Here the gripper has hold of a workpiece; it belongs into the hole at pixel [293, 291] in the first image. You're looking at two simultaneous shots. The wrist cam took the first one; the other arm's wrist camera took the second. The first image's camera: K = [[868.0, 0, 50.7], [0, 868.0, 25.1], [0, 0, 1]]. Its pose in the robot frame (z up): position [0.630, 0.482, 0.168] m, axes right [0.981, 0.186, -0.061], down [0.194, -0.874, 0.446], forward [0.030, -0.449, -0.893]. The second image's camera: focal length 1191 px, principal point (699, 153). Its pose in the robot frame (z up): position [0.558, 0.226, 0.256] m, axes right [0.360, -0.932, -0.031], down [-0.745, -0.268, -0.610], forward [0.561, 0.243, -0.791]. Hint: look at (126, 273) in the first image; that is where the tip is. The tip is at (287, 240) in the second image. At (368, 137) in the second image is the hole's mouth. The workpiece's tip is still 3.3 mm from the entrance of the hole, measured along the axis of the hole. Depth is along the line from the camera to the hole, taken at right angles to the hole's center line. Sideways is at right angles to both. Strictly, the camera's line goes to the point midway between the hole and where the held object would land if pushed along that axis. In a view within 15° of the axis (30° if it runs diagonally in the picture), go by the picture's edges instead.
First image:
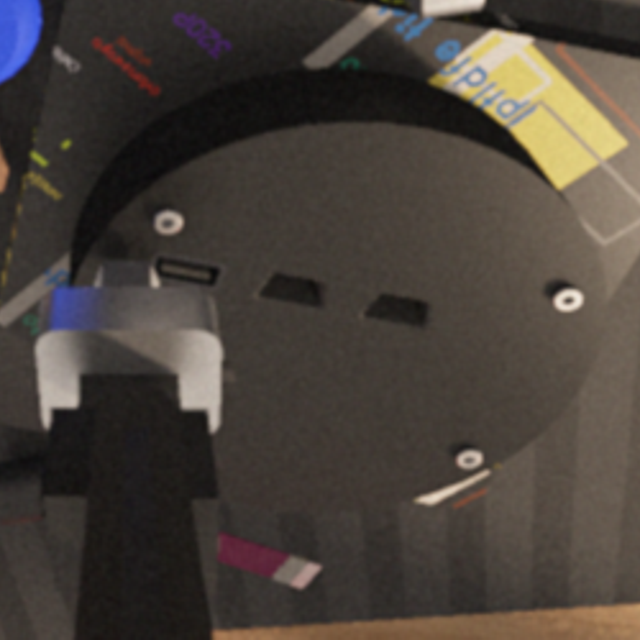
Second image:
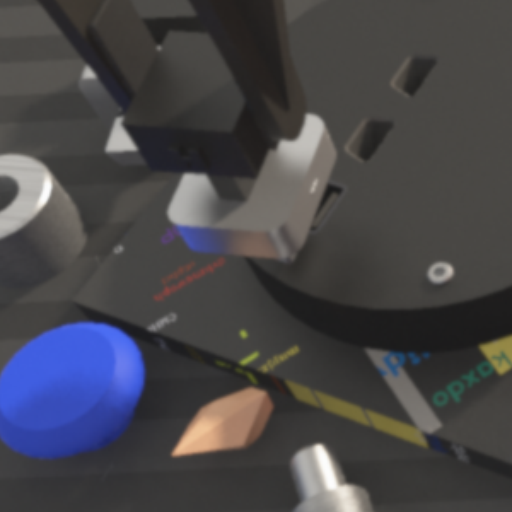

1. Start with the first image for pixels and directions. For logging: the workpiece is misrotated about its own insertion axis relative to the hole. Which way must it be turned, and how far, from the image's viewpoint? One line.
clockwise 15 degrees

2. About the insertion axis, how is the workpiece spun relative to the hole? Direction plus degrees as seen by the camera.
CCW 15°

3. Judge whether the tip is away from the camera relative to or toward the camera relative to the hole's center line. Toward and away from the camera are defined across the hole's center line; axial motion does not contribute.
Toward

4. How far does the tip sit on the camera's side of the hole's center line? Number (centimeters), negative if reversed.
1.2

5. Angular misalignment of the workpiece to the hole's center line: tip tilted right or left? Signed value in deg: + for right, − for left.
0

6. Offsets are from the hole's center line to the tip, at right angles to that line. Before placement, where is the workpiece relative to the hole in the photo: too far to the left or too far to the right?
It's too far to the left.

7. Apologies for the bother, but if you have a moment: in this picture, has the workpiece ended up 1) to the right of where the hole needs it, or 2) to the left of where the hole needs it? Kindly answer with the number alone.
2

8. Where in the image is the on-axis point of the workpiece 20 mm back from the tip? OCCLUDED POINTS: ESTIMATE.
(128, 355)

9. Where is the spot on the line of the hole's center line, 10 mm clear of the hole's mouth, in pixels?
(303, 330)

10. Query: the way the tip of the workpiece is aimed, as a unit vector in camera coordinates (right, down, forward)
[0.06, -0.45, 0.89]

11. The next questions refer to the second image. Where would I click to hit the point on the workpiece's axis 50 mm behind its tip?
(206, 92)

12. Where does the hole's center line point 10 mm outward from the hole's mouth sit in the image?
(358, 110)

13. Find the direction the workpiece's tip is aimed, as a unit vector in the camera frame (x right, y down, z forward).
[0.03, 0.61, 0.79]

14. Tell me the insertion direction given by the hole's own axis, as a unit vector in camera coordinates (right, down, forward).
[0.03, 0.61, 0.79]

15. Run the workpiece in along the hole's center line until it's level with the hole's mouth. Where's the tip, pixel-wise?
(292, 248)

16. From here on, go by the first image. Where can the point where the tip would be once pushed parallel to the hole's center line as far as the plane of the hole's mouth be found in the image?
(126, 261)
